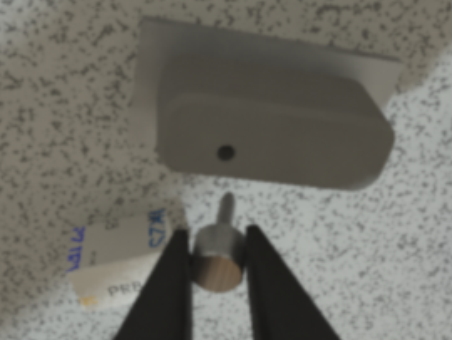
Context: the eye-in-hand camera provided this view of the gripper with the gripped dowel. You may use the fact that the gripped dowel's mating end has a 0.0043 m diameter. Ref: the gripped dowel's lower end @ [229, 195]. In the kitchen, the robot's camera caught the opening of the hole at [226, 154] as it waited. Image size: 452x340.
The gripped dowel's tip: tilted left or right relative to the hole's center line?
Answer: Right
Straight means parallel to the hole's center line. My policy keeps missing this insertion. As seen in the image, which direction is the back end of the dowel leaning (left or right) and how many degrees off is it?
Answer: Left, 12 degrees
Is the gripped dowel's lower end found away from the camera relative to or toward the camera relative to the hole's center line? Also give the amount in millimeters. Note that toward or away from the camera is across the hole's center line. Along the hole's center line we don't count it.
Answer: Away, 10.9 mm
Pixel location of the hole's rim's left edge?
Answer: [217, 155]
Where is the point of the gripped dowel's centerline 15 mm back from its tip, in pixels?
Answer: [222, 233]
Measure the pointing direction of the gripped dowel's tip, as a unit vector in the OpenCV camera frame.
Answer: [0.11, -0.58, 0.81]
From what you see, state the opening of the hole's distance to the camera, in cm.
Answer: 14.1 cm
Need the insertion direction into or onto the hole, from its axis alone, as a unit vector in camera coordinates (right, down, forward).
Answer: [-0.11, -0.58, 0.81]
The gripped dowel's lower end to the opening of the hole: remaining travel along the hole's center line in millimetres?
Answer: 3.1 mm
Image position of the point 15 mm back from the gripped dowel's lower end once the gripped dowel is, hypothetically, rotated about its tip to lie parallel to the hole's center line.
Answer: [236, 233]
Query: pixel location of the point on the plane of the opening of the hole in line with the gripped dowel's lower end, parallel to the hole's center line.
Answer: [227, 188]
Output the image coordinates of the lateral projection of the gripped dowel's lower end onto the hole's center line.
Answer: [227, 160]
